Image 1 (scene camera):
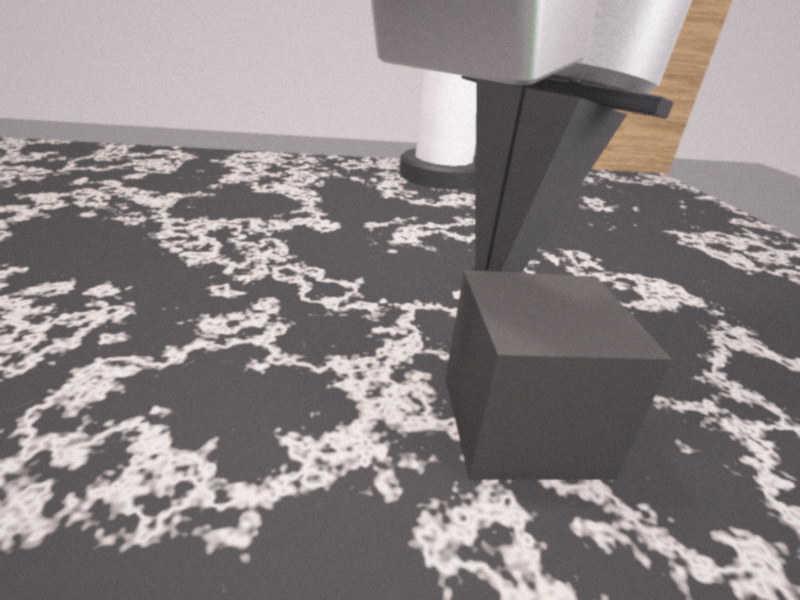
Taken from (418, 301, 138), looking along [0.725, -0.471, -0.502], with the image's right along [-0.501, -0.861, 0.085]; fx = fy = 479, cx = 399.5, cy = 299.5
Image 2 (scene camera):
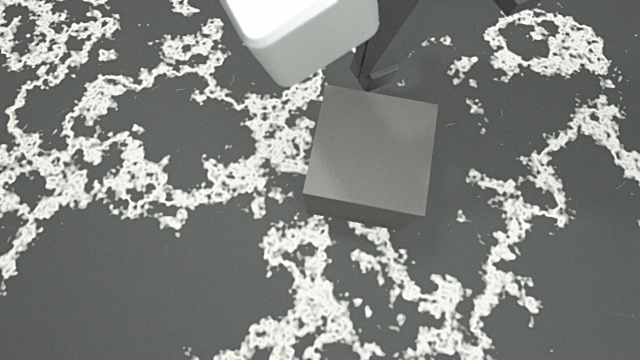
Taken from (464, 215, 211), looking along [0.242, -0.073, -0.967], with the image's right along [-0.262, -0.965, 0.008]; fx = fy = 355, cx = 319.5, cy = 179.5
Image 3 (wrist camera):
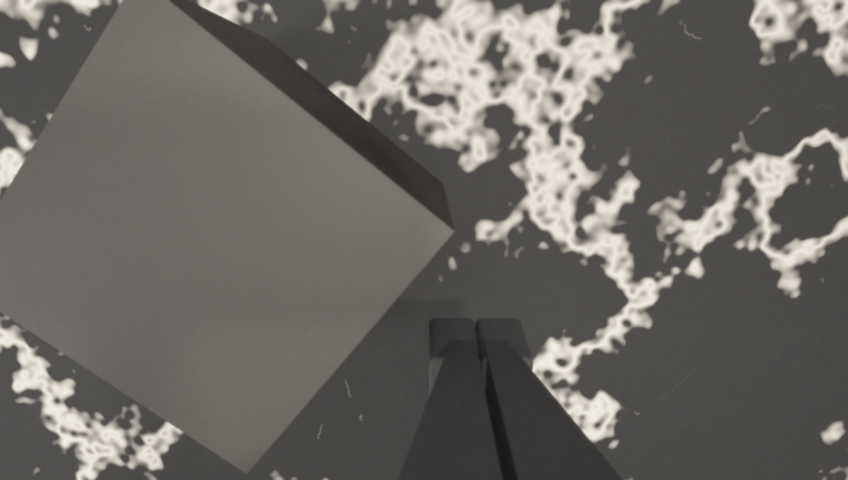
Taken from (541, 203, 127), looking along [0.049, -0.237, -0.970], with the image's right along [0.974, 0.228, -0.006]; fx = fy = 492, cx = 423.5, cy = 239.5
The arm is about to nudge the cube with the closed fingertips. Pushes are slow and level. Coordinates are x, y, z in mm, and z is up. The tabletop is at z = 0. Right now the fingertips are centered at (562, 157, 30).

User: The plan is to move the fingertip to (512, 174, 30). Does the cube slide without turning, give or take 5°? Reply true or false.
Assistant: true

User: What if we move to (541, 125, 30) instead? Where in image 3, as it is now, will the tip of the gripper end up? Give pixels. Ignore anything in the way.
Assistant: (351, 458)
